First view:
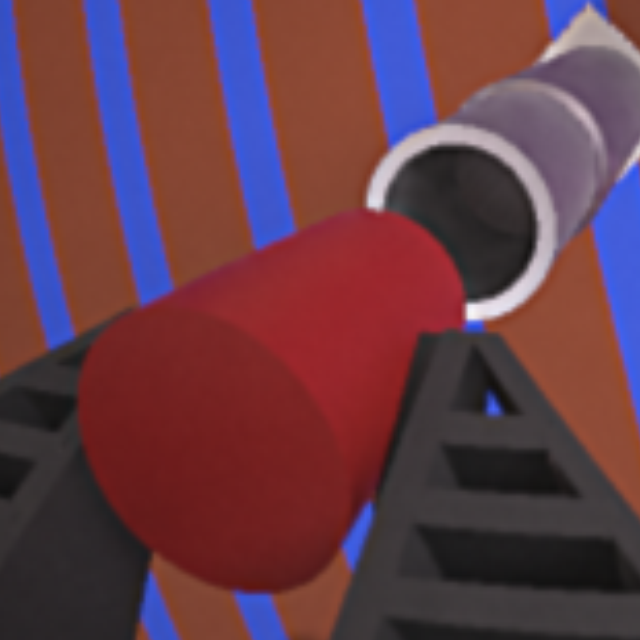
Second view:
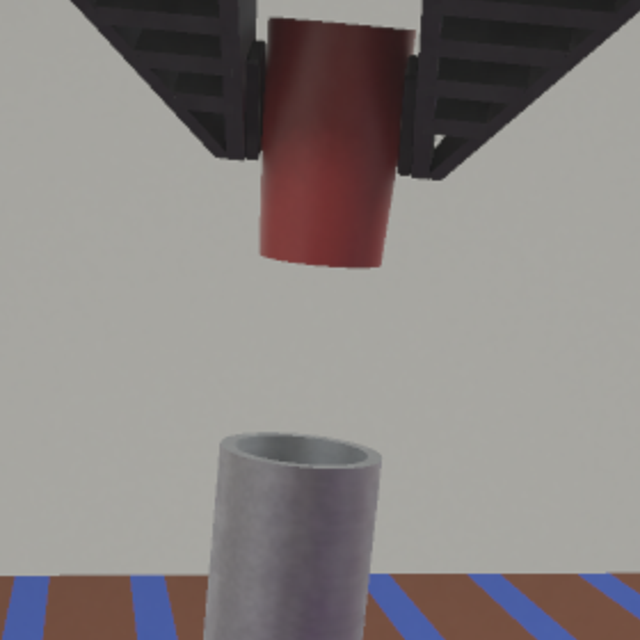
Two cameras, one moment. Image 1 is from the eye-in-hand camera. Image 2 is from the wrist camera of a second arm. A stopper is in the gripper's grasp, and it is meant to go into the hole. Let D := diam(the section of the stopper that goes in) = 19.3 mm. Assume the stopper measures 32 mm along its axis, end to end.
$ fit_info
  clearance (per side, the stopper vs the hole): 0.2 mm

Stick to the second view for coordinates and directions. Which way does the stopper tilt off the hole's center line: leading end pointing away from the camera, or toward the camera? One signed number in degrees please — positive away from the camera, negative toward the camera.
0
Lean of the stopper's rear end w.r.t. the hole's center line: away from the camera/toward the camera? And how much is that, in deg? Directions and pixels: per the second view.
0°
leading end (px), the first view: (376, 300)
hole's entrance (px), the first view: (458, 224)
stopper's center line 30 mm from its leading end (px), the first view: (219, 445)
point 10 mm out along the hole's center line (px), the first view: (432, 247)
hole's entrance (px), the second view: (301, 449)
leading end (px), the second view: (320, 259)
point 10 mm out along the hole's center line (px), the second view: (307, 381)
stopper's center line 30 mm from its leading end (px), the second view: (340, 39)
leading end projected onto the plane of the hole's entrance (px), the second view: (301, 450)
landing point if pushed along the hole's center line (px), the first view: (458, 225)
